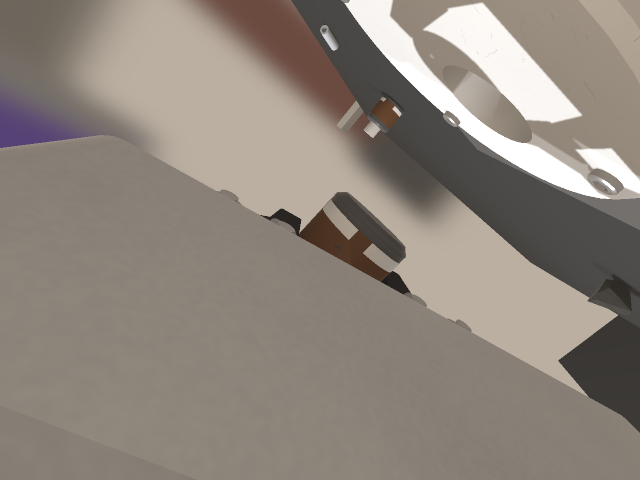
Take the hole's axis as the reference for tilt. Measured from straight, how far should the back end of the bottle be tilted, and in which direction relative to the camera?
5°, away from the camera

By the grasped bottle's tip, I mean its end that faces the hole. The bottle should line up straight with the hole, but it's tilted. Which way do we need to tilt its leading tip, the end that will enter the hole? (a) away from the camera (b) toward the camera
b

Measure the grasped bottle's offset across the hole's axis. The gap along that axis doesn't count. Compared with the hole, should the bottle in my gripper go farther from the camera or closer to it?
It should go farther from the camera.

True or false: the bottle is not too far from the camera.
True

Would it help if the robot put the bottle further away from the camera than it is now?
Yes
